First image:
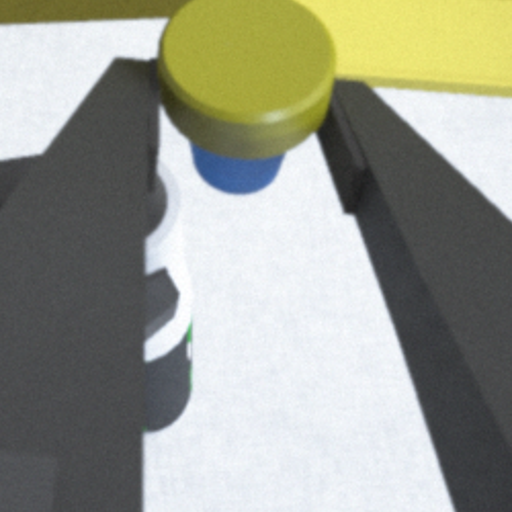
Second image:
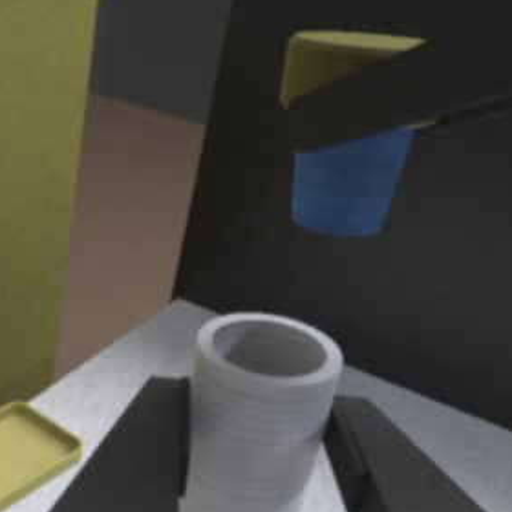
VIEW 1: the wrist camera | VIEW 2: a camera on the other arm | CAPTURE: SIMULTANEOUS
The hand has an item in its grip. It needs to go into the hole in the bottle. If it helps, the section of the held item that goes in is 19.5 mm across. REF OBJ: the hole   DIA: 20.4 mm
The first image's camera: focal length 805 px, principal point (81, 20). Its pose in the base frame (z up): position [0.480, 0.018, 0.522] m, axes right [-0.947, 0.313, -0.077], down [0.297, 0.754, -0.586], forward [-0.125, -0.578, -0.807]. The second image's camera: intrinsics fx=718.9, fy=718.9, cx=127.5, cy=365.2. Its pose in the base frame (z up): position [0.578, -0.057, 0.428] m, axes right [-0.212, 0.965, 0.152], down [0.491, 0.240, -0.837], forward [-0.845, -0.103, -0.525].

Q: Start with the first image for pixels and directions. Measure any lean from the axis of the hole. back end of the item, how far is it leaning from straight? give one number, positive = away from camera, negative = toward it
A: +2°
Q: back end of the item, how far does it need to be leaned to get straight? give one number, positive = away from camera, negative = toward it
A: -2°
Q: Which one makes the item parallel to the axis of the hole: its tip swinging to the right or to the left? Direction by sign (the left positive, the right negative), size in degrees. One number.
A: 0
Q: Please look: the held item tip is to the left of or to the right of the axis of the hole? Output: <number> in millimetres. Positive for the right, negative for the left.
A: 23.0
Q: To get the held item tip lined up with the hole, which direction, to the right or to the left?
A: Left
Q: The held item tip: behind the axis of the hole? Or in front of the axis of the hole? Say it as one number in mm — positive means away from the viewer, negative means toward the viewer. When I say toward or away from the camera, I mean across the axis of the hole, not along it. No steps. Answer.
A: -0.5
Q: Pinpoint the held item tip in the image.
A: (236, 156)
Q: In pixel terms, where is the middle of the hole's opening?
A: (117, 199)
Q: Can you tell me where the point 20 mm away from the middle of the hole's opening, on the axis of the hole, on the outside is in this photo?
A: (109, 148)
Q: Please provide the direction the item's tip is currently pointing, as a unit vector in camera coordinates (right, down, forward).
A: [0.10, 0.67, 0.74]
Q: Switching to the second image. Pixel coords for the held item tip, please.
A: (335, 221)
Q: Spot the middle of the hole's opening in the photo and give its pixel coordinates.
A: (269, 346)
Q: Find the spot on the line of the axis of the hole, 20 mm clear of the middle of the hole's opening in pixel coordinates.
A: (290, 240)
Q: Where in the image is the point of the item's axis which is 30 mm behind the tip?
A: (370, 48)
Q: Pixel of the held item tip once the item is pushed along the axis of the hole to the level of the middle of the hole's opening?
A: (316, 303)
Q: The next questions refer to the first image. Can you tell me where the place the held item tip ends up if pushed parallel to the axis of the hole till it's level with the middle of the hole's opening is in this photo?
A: (232, 200)
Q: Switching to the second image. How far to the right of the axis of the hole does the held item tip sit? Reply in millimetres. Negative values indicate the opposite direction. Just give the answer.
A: 6.8
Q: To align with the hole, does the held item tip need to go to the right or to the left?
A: Left
